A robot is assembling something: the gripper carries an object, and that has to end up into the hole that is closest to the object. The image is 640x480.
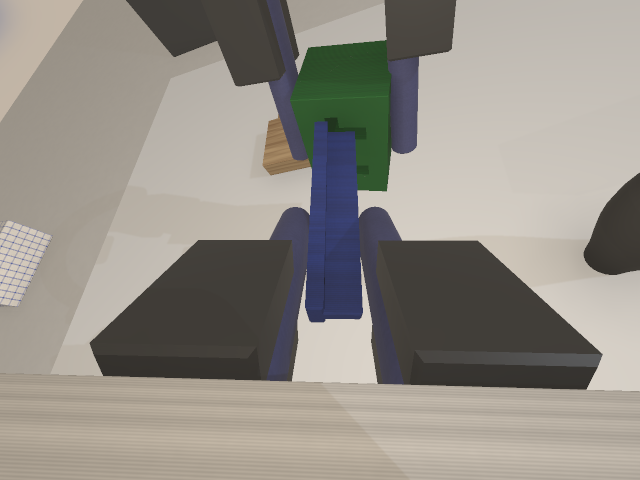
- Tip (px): (335, 136)
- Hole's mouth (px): (346, 133)
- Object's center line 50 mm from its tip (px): (334, 229)
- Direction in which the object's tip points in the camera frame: [0.03, -0.88, 0.48]
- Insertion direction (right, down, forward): [0.19, -0.88, 0.43]
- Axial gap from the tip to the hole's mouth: 0.0021 m
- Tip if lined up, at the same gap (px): (345, 137)
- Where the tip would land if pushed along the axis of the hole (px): (335, 133)
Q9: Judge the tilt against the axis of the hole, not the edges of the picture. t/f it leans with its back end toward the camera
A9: true
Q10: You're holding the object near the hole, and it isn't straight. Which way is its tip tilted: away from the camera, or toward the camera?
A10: away
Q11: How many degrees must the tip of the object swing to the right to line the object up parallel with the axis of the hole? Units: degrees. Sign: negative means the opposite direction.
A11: 9
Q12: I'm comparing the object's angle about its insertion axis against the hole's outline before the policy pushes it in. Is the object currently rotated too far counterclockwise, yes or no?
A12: No.
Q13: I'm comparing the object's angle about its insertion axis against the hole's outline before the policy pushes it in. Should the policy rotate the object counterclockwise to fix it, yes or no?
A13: Yes.
